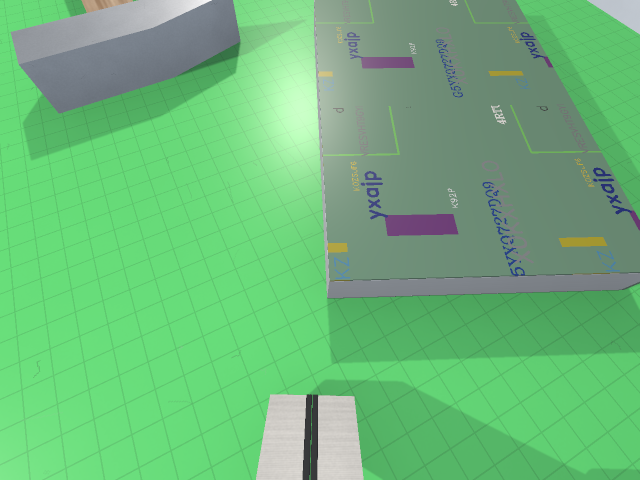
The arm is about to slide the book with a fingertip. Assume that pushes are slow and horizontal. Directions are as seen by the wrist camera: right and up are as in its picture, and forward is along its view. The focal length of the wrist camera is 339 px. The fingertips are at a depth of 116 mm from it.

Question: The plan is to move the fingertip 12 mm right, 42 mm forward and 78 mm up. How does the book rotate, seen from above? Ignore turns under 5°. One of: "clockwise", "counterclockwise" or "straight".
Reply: clockwise

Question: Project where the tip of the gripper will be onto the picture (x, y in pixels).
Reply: (340, 194)

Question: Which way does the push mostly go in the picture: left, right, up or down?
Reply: up

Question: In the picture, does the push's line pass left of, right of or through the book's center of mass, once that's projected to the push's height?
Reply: Left of it
